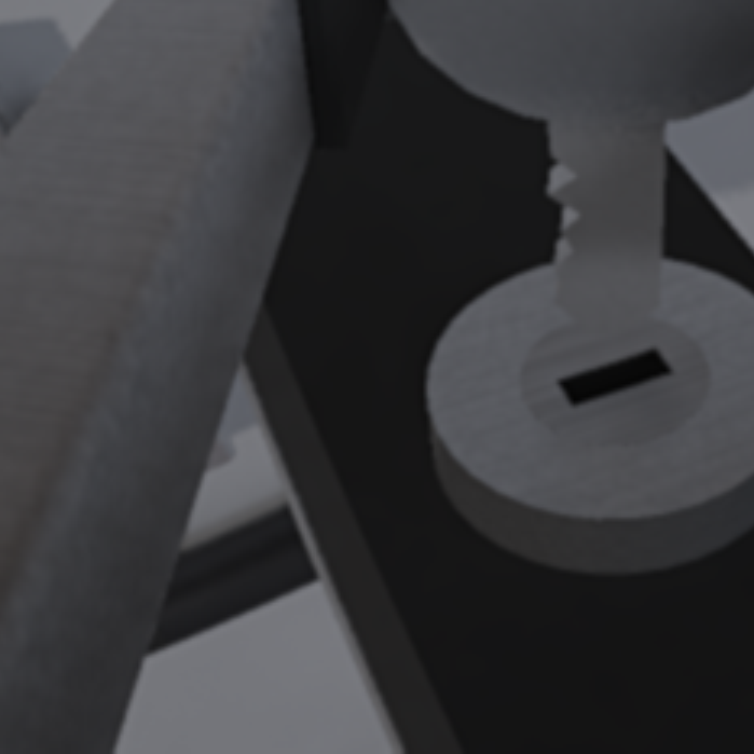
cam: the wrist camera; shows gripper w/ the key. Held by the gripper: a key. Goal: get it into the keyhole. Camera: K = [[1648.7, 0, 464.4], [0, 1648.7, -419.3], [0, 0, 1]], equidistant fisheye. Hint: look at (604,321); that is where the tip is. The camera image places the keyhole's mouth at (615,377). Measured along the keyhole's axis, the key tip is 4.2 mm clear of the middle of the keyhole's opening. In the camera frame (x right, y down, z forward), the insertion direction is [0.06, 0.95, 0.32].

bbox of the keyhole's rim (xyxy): [555, 347, 674, 407]
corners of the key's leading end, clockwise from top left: (589,307), (621,308), (619,334), (587,333)
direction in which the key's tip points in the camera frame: [0.04, 0.95, 0.31]
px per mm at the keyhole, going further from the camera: 9.7
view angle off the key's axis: 45.9°
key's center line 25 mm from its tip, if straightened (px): (600,40)
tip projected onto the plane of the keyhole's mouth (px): (604,361)
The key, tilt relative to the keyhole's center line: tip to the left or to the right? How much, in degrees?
left, 1.0°
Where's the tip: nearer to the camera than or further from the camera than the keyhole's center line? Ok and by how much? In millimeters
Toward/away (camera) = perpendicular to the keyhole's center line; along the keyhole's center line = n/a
further, 1.7 mm
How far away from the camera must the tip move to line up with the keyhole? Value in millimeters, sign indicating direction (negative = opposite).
-1.7
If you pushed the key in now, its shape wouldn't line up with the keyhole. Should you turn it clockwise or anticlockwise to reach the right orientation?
Turn it anticlockwise.
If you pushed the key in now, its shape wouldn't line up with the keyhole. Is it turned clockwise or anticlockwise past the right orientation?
It's turned clockwise past it.
